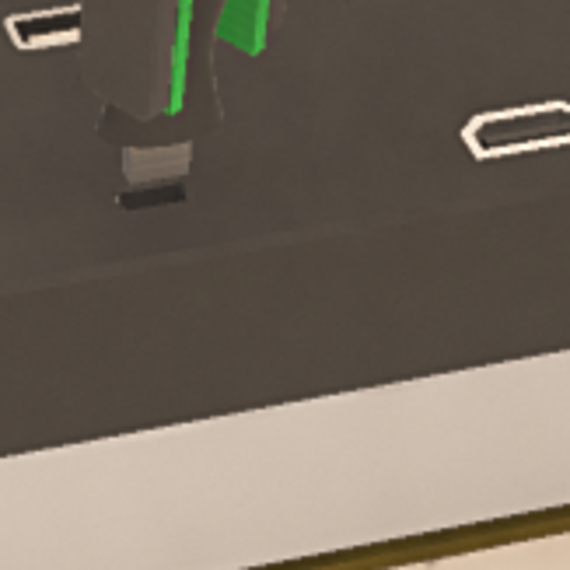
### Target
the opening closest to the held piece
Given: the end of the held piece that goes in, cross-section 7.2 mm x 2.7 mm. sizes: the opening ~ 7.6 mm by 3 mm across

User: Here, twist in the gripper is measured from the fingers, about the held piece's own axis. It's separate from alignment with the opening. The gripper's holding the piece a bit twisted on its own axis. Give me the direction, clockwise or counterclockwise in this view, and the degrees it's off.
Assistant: Clockwise, 31°
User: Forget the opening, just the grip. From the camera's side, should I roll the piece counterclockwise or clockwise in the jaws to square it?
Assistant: counterclockwise
